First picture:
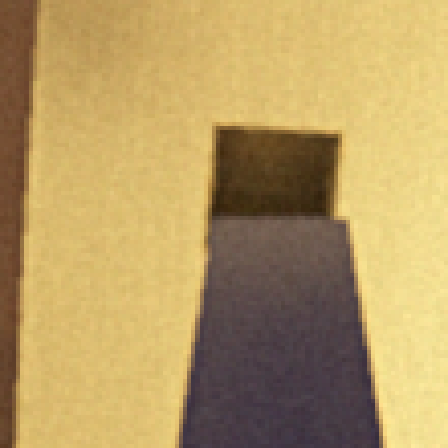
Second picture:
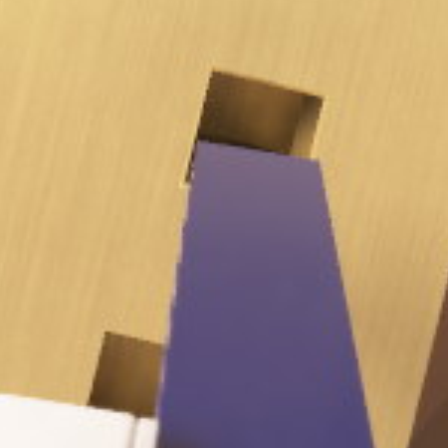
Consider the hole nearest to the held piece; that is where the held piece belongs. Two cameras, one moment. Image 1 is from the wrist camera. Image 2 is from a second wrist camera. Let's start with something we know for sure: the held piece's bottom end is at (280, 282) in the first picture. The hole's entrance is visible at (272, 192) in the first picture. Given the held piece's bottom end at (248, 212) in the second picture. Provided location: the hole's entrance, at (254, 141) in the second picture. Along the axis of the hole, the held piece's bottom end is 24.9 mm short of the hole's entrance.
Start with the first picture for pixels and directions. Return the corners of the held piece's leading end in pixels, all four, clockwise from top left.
(211, 218), (349, 218), (348, 344), (213, 344)
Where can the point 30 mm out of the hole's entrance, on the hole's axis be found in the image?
(270, 297)
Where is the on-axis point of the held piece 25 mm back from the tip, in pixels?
(280, 407)
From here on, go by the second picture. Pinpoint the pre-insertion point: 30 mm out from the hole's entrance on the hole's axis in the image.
(256, 240)
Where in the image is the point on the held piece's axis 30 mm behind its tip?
(248, 365)
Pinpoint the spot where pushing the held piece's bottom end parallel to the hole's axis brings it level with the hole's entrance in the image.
(248, 135)
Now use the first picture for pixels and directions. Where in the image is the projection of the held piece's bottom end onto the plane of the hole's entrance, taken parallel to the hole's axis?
(280, 198)
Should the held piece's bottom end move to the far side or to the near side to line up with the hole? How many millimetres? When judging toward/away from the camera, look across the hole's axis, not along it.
near side, 1 mm
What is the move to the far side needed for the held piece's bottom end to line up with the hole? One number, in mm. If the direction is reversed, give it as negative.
-1
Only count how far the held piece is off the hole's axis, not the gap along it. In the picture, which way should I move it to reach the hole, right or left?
left
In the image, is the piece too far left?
No
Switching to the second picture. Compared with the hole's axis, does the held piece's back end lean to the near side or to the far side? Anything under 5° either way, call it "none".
none
